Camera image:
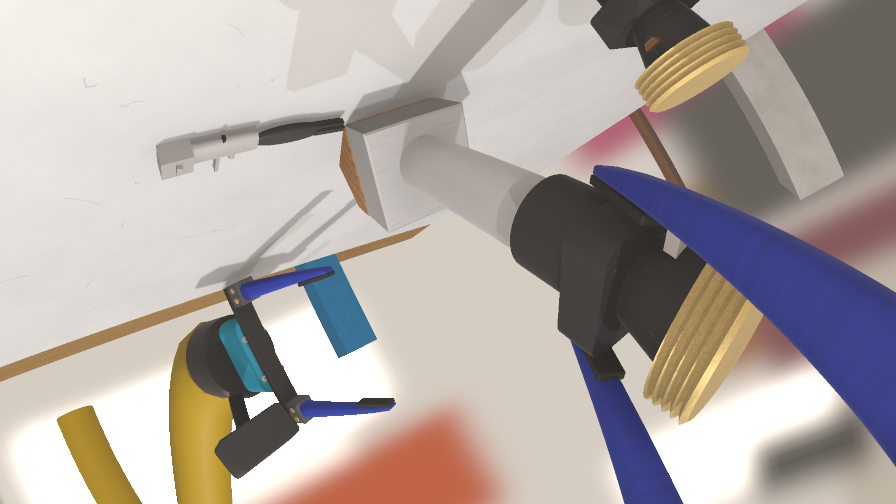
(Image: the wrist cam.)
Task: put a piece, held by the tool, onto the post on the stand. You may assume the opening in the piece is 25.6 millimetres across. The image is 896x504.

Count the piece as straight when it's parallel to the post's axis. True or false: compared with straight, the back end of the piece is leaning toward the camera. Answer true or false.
false
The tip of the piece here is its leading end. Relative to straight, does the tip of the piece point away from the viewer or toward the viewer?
toward
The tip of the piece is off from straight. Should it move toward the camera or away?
away
